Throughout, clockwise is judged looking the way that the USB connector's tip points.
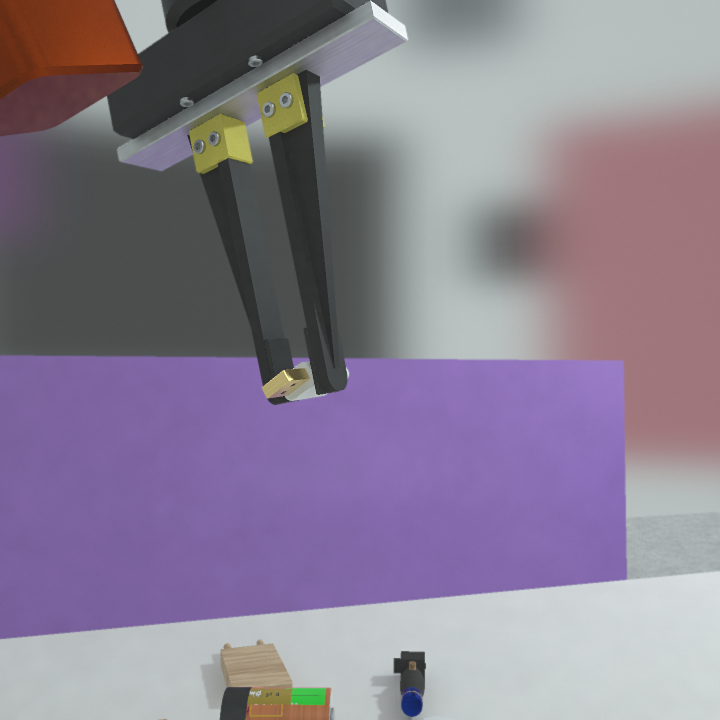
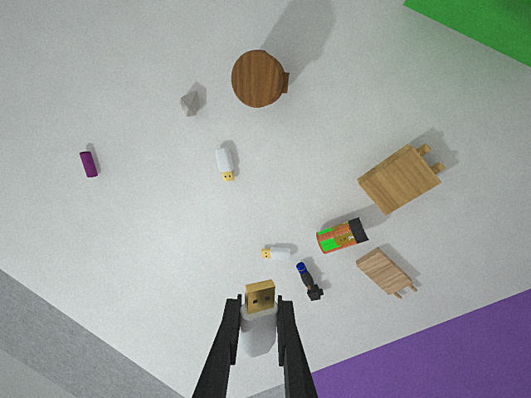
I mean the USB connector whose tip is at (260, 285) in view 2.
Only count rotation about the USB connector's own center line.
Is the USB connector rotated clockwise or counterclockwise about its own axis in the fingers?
Clockwise

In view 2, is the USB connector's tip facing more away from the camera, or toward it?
Toward
